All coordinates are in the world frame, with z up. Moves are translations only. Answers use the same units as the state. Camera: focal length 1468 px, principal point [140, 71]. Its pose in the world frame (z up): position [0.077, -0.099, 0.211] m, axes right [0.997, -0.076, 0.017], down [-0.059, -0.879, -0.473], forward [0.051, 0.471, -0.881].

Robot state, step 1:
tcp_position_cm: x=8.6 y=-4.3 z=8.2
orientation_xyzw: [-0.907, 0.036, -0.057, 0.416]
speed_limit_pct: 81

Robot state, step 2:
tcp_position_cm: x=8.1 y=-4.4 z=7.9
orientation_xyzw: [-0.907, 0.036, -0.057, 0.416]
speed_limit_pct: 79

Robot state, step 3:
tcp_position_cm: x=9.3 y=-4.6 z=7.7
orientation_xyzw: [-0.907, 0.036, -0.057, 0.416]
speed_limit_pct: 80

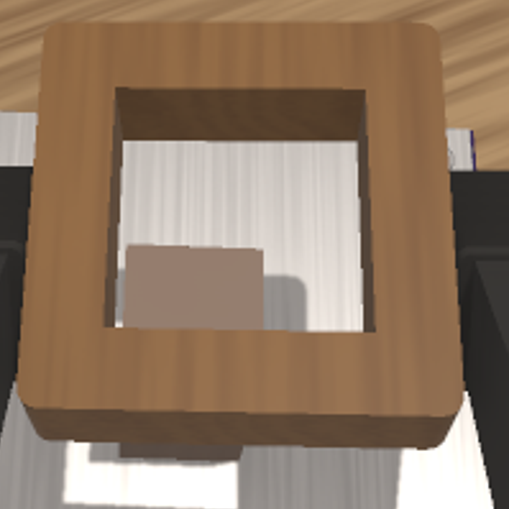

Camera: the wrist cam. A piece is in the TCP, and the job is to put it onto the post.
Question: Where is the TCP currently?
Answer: x=9.3 y=-4.6 z=7.7
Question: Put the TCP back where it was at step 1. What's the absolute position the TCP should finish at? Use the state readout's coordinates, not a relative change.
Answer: x=8.6 y=-4.3 z=8.2
